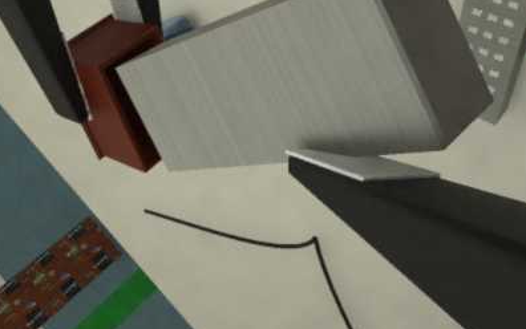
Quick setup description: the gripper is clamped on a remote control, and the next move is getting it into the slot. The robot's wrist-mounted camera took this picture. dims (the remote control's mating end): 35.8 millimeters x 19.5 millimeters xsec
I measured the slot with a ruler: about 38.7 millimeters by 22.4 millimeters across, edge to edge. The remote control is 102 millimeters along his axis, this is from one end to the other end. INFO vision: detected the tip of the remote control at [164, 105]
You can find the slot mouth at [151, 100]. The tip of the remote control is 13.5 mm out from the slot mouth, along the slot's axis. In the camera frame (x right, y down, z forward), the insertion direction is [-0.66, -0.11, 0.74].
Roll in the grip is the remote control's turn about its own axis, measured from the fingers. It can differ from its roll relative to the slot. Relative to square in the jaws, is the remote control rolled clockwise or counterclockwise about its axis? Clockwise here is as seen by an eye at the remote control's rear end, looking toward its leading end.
Counterclockwise

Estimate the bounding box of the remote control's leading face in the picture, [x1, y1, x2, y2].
[117, 46, 209, 168]

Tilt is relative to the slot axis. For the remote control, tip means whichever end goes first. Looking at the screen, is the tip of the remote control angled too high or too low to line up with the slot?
Too low

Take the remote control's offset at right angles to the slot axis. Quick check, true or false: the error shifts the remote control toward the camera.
True

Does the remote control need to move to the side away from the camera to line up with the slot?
Yes

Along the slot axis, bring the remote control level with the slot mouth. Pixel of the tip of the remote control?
[140, 98]

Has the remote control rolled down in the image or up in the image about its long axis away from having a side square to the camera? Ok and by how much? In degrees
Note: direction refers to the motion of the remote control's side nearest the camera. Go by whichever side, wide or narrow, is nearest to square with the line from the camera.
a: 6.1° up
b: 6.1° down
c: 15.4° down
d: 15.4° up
c

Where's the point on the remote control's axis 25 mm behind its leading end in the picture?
[208, 95]

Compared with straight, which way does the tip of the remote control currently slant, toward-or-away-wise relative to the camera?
Away from the camera

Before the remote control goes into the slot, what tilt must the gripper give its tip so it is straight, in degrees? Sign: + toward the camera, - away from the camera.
+12.2°

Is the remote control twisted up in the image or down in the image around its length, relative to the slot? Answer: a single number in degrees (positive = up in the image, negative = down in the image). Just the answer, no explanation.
+6.7
